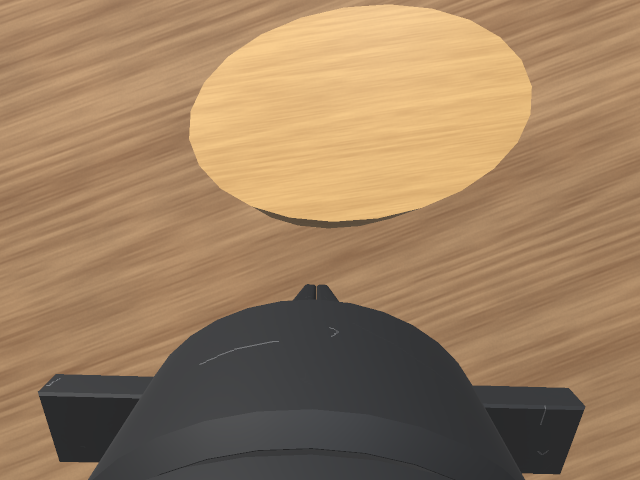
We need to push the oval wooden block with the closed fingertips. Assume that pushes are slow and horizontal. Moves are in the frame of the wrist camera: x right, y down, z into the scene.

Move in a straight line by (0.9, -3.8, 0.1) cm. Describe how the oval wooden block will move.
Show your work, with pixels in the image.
The push goes from (316, 291) to (339, 191).
In the image, it goes mostly up.
The center of mass is at (353, 135). Projected to the push's height, it's at (350, 144).
The push's line passes through the center of mass.
Pushing up, through the center of mass, slides it with almost no turn.
Answer: It slides along with almost no turn.
